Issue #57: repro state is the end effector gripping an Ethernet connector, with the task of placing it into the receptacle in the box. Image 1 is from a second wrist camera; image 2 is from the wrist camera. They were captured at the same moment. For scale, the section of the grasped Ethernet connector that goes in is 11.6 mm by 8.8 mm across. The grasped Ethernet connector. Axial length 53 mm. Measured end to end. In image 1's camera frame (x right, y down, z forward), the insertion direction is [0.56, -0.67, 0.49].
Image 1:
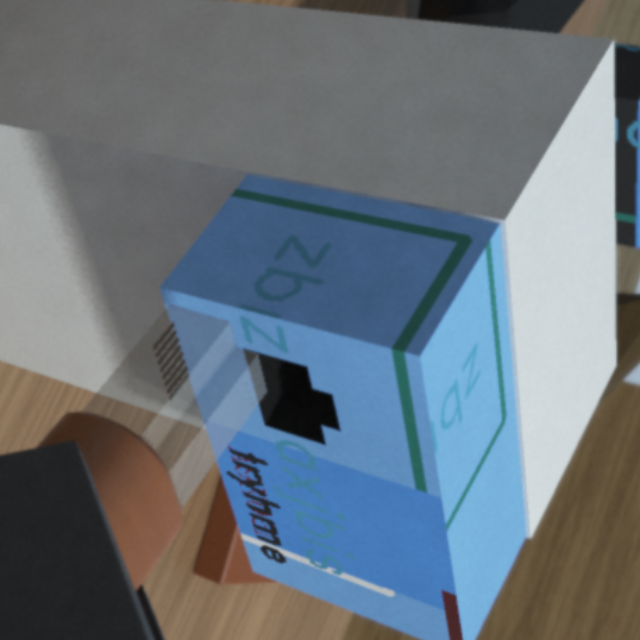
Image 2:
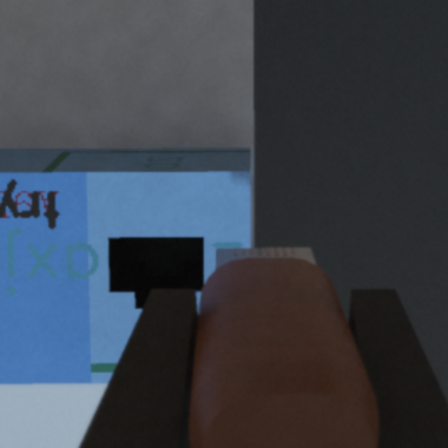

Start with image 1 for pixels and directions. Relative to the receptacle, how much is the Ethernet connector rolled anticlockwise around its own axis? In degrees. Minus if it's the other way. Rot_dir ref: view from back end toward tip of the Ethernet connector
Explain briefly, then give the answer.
Across its tip, its midline runs from [174, 343] to [253, 368]
Matched to the receptacle, that would run from [174, 343] to [253, 368]
So it's rolled about 0°
Answer: 0
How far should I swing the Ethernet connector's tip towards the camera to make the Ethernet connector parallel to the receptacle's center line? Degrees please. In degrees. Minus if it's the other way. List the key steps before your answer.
If it were straight, the Ethernet connector would be seen about 59° from end-on
It's seen about 58° from end-on
Its back end leans 59 - 58 = 1° nearer to the camera, so its tip points further from the camera
Answer: 1
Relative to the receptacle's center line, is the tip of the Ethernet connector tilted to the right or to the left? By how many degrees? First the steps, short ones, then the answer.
Tip at [213, 355]
10 mm back along its center line: [155, 429]
If it were straight, that would be at [158, 432]
The difference has a component of 3.7 px to the left
At about 11.18 px/mm, that's 3.7 / 11.18 = 0.3 mm
Its back end leans asin(0.3 / 10) = 2° that way, so its tip points to the right
Answer: Right, 2°
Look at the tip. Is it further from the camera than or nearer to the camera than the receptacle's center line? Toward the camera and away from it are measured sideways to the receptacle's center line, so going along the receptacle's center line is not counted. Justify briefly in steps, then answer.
Image 1: tip at [213, 355], receptacle at [285, 397]
Image 2: tip at [263, 273], receptacle at [156, 264]
Let g be the gap along the axis, d the offset away from image 1's camera, and s the offset to the right in image 1
s ≈ -8.1 mm
In image 1 it looks 0.4 mm out along the axis: 0.85 g + 0.52 d + 0.02 s = 0.4
In image 2 it looks 12.9 mm across the axis (right is positive): -0.97 d - 0.23 s = 12.9
Solving: g = 7.6 mm, d = -11.4 mm
Answer: Nearer
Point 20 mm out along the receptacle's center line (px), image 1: [186, 545]
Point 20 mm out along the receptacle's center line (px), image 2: [140, 313]
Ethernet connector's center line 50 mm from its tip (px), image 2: [286, 441]
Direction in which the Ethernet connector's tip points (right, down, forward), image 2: [-0.04, -0.11, 0.99]
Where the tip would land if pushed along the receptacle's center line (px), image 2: [262, 257]
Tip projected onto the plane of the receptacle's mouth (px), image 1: [252, 301]
